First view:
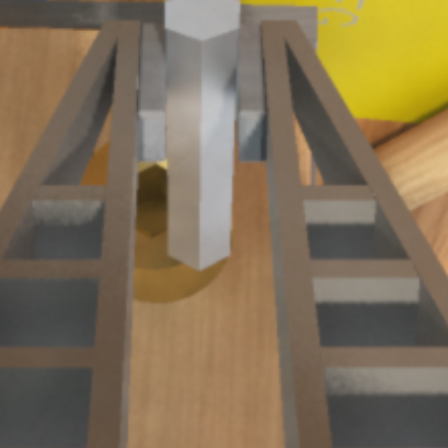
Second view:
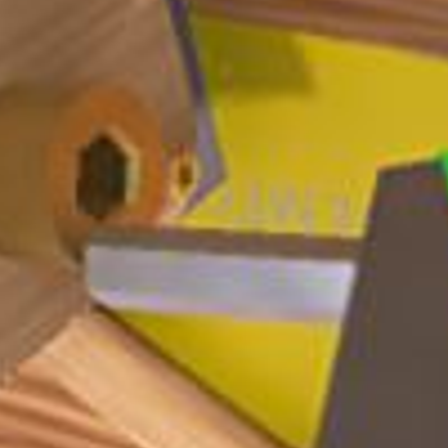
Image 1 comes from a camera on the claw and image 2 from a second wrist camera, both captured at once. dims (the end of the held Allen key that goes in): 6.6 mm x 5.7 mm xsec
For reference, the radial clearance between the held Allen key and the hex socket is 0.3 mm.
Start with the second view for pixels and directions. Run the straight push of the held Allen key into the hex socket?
Not yet. Tilt the held Allen key's tail end 2 degrees toward the bottom of the picture and 9 degrees to the near side, pivoting on its tip. Turn it 4 degrees clockwise, as seen from its tail end. Shift the held Allen key 7 mm toward the top of the picture and 2 mm to the far side. Then guide it straight in.
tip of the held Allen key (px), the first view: (198, 241)
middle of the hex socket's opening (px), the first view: (153, 195)
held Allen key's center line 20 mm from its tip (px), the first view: (200, 120)
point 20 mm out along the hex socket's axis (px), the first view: (137, 102)
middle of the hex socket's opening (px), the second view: (108, 178)
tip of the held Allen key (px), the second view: (102, 264)
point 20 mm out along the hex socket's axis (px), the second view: (320, 196)
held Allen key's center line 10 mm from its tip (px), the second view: (216, 272)
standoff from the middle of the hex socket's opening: 2 mm
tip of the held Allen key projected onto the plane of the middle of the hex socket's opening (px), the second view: (84, 262)
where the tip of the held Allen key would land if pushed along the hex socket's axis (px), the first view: (199, 249)
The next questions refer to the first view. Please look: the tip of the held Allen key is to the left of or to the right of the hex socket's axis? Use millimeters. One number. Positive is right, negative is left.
4
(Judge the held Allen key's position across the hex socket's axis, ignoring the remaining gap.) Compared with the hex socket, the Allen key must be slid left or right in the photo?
Left
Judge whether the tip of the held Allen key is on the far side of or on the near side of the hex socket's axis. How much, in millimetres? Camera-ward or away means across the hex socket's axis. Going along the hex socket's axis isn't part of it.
near side, 6 mm
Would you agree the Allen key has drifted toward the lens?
Yes
